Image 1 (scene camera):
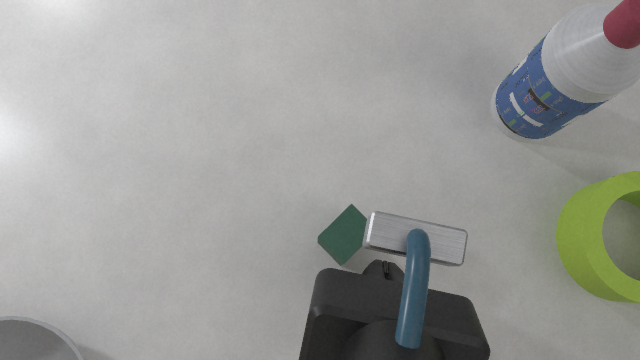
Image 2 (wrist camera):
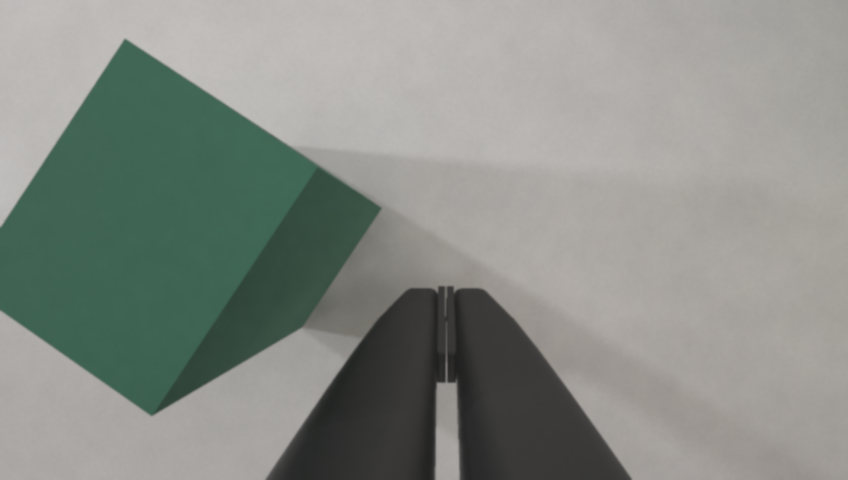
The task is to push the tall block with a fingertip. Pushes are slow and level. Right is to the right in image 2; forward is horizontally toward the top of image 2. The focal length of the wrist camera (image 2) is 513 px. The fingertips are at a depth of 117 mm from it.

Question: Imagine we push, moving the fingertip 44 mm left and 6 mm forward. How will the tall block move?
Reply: It slides, and turns clockwise by about 50° (seen from above).

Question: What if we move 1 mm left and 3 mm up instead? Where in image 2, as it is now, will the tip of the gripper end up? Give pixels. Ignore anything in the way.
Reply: (440, 300)

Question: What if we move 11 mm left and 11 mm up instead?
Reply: (394, 304)

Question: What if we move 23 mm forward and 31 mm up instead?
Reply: (447, 180)
